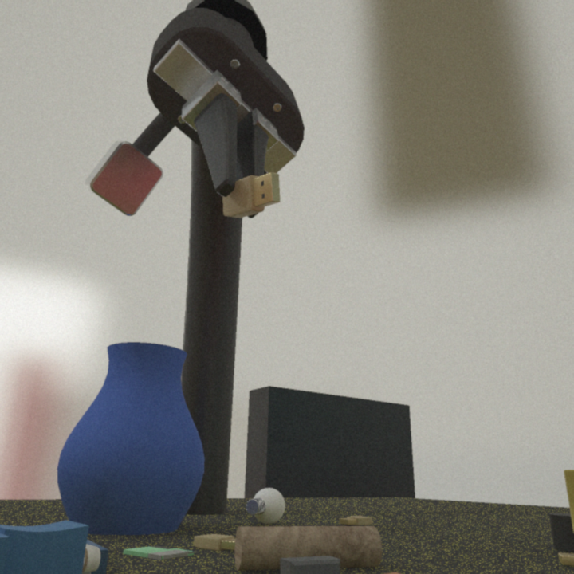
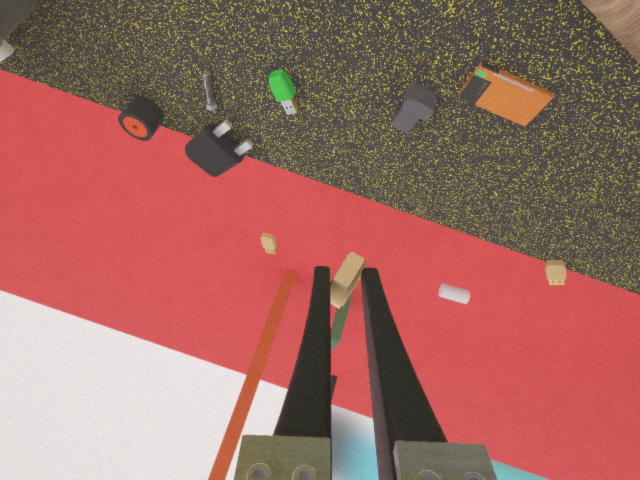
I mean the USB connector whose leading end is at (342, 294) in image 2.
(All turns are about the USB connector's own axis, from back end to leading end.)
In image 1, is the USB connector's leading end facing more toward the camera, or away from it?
Toward
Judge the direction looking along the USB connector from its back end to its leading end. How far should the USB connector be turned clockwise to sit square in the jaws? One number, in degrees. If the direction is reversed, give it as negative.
-30
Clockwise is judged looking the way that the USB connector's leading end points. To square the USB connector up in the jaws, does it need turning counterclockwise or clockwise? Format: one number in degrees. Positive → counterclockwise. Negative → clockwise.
30
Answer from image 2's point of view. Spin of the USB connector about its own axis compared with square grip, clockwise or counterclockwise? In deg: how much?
Clockwise, 30°
